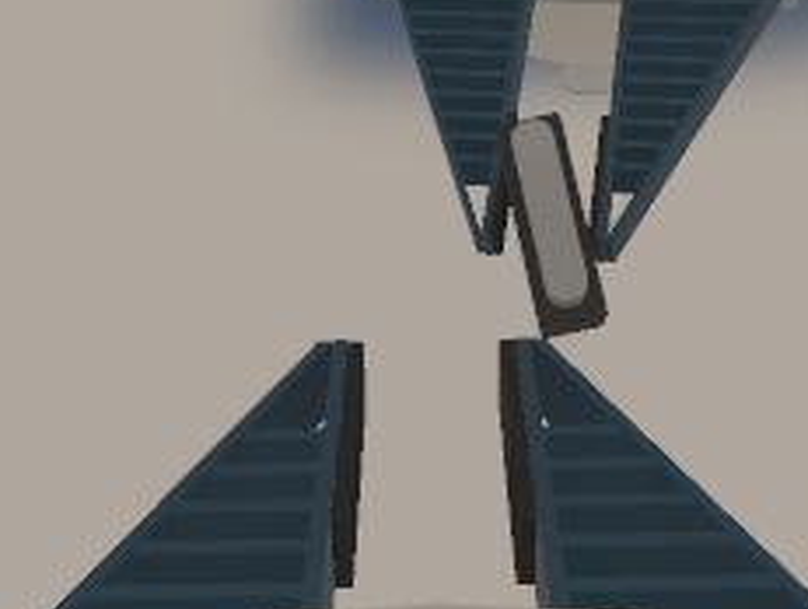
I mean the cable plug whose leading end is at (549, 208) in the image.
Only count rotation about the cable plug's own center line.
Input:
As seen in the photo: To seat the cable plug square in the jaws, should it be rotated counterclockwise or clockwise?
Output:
Clockwise
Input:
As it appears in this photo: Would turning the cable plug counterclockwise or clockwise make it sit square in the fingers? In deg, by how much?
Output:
Clockwise, 18 degrees
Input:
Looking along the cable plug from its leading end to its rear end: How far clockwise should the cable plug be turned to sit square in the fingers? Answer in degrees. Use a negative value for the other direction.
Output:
18
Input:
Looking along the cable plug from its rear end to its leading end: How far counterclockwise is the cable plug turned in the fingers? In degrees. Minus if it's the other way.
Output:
-18
